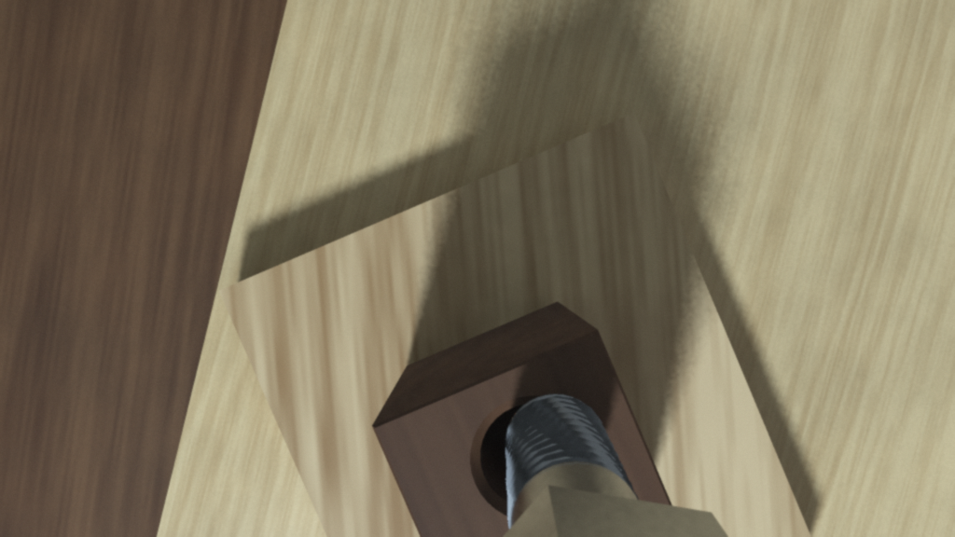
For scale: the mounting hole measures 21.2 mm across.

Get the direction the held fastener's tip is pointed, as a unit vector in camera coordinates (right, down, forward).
[0.02, -0.11, 0.99]

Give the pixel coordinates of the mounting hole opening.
[533, 458]

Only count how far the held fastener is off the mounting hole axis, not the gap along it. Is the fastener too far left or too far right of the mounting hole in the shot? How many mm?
Right, 5 mm

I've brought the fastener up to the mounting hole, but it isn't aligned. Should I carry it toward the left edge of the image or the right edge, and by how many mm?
The left edge, 5 mm

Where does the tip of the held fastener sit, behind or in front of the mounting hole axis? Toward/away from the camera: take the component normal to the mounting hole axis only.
In front

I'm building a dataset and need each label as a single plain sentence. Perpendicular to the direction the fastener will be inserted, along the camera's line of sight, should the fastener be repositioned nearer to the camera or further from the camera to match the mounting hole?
It should be repositioned further from the camera.

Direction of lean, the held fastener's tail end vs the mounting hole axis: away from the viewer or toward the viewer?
Away

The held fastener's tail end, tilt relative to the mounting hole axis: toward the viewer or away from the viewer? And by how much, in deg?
3.6 degrees away

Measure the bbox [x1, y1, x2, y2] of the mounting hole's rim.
[480, 405, 587, 511]

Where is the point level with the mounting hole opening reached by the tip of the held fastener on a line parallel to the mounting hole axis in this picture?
[554, 439]

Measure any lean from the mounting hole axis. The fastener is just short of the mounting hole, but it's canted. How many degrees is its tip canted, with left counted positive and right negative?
-2.4°

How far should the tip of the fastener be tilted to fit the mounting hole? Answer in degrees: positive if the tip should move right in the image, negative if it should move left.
-2.4°
